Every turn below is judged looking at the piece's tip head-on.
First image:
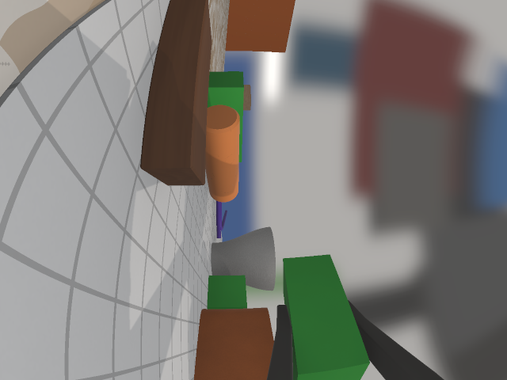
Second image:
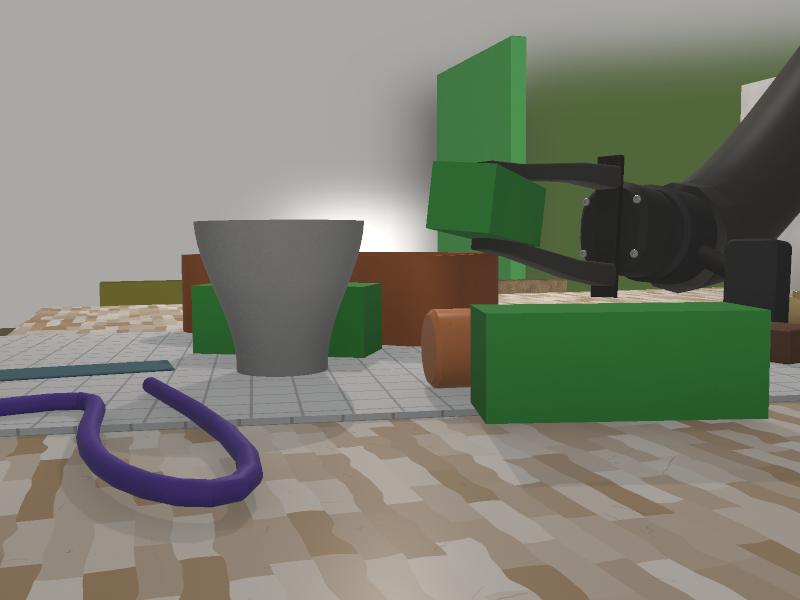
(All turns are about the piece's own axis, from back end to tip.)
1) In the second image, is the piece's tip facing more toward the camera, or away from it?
Toward

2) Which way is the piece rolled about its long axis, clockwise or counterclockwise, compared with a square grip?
Clockwise
